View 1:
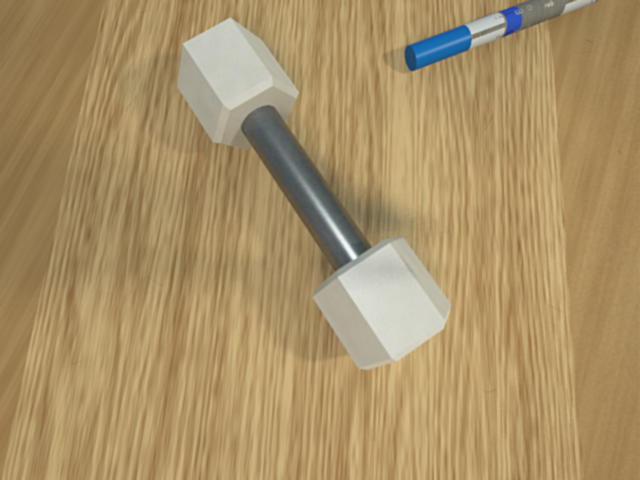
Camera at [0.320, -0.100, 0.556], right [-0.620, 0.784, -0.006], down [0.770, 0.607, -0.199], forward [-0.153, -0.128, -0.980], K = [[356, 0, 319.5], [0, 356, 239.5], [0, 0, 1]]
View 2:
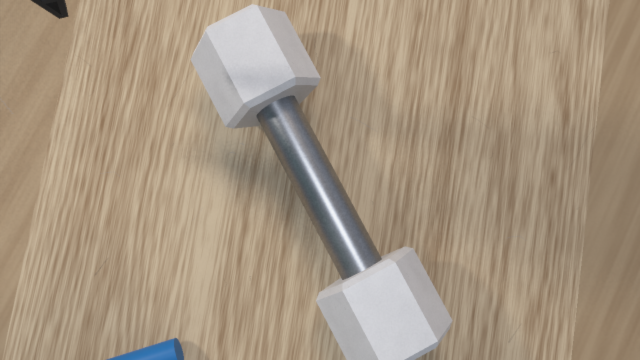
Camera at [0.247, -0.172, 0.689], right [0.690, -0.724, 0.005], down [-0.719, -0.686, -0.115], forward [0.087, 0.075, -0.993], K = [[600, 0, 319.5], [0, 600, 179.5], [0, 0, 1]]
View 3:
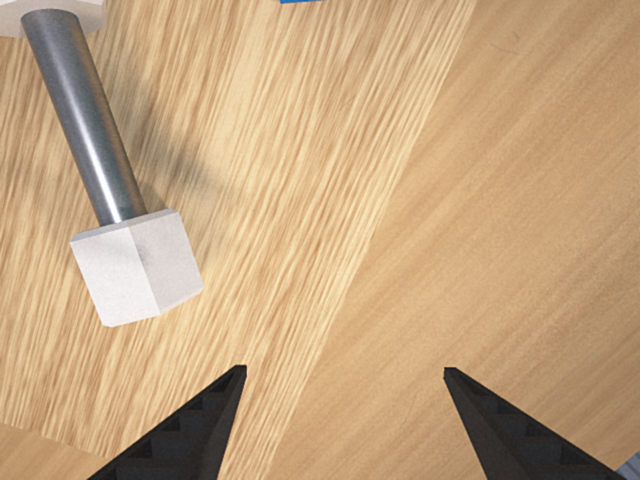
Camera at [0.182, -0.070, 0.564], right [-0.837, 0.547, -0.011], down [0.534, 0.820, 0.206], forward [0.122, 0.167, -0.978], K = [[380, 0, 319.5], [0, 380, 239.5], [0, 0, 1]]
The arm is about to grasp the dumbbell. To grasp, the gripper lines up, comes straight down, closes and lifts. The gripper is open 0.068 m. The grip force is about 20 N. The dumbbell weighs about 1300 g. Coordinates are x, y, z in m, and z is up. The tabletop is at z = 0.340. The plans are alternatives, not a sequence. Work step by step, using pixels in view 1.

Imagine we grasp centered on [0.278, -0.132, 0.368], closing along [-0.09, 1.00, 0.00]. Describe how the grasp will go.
Open fingertips: [271, 180] and [375, 246]
Their height above the table: 0.028 m
Way in: a finger hits the dumbbell at [387, 246].
Answer: A finger hits the dumbbell on the way in.

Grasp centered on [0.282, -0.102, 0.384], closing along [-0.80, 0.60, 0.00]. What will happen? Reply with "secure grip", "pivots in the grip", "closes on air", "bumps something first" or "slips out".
Open fingertips: [299, 264] and [432, 229]
Their height above the table: 0.044 m
Way in: clear.
The fingers overlap it by 0.006 m from their tips.
They meet a corner or a slope.
That's too steep for friction to hold.
Answer: slips out
